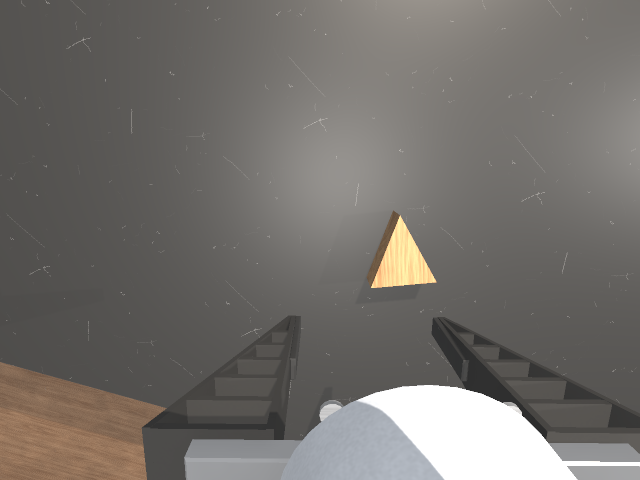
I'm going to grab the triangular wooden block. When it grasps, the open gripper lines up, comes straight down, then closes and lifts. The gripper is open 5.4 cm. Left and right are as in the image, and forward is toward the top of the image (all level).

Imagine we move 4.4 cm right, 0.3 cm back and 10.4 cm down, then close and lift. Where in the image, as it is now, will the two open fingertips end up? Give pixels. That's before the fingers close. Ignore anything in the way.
(372, 261) and (450, 262)

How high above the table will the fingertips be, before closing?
1.3 cm

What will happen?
It's held firmly, and lifts cleanly.

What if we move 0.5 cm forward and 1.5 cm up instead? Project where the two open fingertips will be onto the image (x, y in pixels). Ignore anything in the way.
(298, 329) and (444, 331)

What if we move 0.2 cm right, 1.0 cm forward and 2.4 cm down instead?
(306, 282) and (421, 283)

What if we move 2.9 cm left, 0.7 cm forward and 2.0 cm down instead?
(239, 291) and (357, 292)

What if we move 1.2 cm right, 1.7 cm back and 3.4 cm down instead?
(327, 325) and (433, 327)

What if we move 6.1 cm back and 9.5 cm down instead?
(308, 345) and (386, 346)

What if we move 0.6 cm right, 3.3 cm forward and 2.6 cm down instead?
(315, 233) and (432, 235)

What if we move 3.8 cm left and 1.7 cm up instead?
(195, 344) and (342, 346)
